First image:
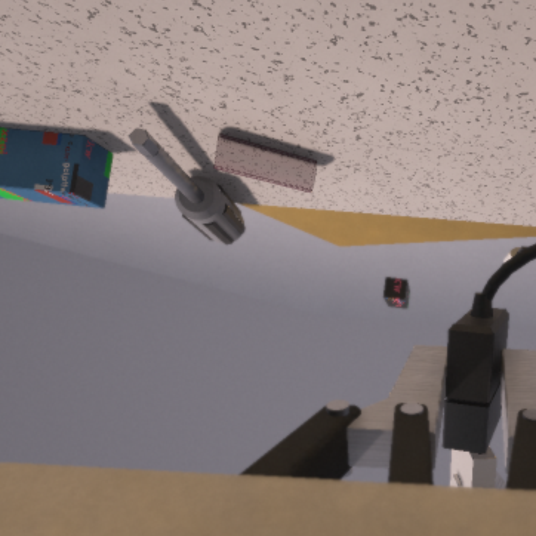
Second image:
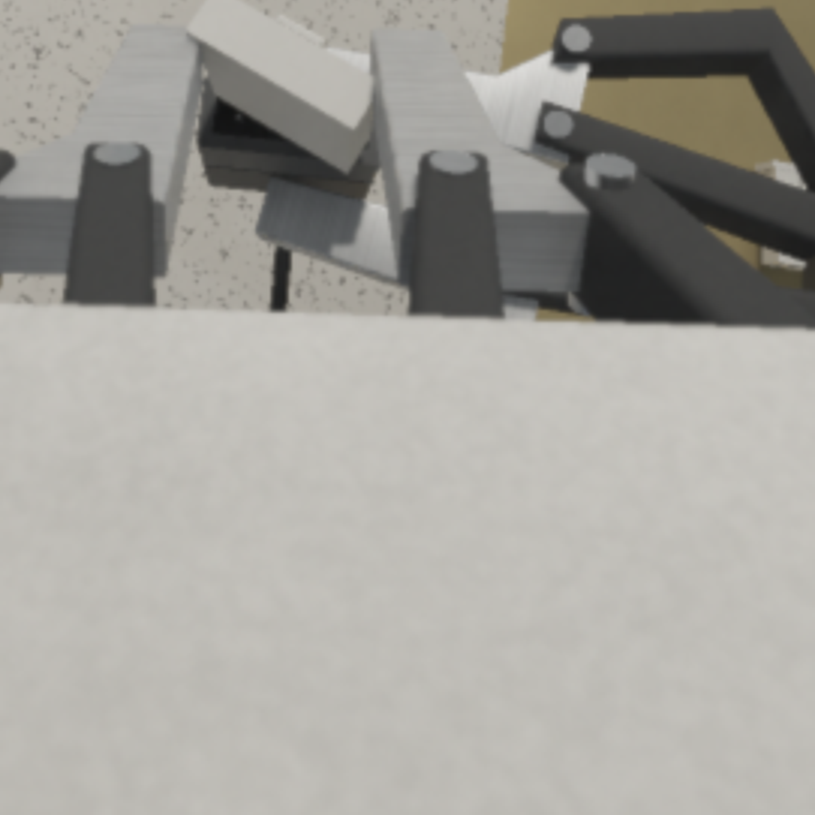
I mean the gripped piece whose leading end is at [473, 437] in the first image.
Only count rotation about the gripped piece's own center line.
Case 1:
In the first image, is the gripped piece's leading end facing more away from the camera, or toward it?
toward
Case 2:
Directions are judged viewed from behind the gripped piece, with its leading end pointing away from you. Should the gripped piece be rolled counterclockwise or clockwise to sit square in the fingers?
counterclockwise
